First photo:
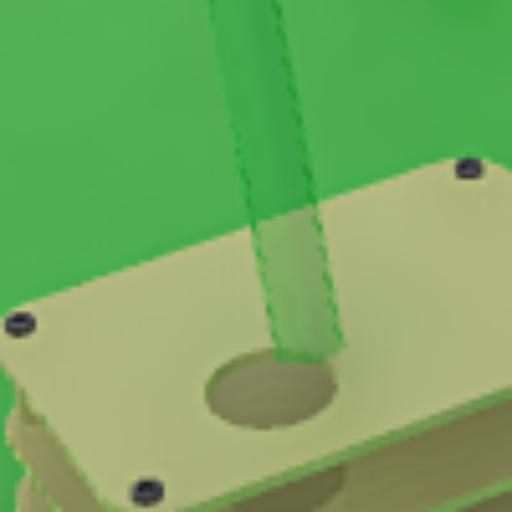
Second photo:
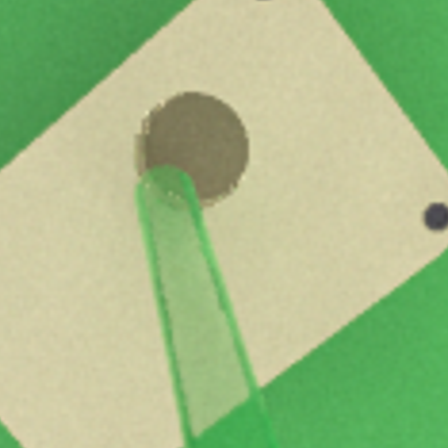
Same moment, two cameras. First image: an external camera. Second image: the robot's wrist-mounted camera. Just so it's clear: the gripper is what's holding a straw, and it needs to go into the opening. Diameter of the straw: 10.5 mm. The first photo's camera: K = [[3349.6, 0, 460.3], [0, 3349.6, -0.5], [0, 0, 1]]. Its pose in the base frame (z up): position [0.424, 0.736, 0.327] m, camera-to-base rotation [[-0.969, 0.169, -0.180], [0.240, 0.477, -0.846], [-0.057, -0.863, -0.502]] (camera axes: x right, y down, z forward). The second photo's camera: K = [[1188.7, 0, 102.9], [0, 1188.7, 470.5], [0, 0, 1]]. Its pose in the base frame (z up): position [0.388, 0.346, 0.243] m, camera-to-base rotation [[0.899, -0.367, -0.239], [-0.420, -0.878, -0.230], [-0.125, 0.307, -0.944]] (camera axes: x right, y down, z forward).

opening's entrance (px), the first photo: (271, 388)
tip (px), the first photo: (310, 351)
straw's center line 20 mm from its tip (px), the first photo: (285, 223)
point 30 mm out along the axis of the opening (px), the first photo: (253, 218)
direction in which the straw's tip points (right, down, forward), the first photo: [0.17, 0.96, 0.22]
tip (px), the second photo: (164, 195)
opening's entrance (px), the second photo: (191, 152)
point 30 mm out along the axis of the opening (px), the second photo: (180, 163)
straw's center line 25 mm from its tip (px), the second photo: (179, 253)
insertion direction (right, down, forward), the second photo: [0.13, -0.31, 0.94]
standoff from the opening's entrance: 2 mm
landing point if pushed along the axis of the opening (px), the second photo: (165, 194)
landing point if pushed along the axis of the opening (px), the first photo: (311, 361)

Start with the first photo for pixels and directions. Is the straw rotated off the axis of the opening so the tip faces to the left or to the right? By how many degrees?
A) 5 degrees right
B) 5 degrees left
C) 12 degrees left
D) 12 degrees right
A

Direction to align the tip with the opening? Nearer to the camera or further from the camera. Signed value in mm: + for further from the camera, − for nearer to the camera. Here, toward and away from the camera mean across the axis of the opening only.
-5

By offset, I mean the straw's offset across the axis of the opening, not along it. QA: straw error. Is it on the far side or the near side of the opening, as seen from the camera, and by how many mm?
Far side, 5 mm

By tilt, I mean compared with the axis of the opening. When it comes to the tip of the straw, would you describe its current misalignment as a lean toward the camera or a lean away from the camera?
Toward

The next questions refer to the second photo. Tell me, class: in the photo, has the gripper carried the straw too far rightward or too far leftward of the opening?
It has carried it too far leftward.

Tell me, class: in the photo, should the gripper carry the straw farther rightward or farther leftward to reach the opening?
It should carry it farther rightward.
